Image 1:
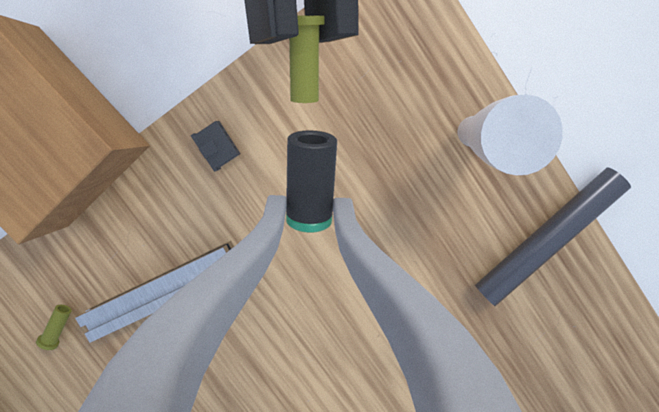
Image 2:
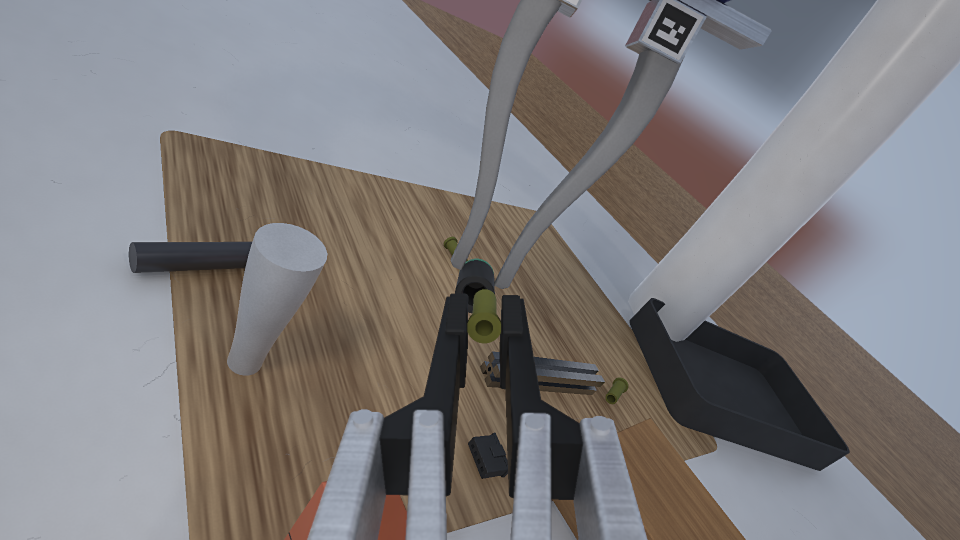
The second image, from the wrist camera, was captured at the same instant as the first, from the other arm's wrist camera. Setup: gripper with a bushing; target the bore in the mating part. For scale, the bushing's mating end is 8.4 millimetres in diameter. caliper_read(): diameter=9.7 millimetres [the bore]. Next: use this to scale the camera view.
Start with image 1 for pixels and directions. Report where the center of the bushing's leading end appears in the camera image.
(304, 100)

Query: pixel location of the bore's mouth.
(312, 138)

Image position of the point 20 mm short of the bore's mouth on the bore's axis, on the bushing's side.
(315, 73)

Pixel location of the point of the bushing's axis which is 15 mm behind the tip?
(304, 47)

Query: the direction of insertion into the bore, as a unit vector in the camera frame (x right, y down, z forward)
[-0.05, 0.88, 0.47]

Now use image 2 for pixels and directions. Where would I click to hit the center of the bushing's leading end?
(484, 299)

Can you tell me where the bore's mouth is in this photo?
(474, 294)

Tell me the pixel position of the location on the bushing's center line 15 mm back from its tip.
(484, 317)

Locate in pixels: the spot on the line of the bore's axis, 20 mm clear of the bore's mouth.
(473, 311)

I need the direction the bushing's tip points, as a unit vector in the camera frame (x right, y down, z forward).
[0.01, -0.35, 0.94]

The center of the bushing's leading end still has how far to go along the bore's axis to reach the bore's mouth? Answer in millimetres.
13 mm

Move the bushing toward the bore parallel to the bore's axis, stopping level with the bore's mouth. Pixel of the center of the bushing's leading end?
(485, 289)

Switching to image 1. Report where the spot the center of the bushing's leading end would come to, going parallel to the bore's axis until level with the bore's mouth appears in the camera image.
(303, 141)

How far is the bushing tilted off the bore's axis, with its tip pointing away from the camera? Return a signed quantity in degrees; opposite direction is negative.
-5

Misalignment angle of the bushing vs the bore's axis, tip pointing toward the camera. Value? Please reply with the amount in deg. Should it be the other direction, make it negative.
5

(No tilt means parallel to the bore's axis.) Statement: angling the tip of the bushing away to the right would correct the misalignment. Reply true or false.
false

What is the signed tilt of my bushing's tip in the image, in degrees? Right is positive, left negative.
2°

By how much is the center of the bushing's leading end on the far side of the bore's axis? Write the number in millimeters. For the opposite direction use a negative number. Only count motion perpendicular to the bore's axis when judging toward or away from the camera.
-4

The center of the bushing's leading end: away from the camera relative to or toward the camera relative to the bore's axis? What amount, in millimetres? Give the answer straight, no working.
toward, 4 mm
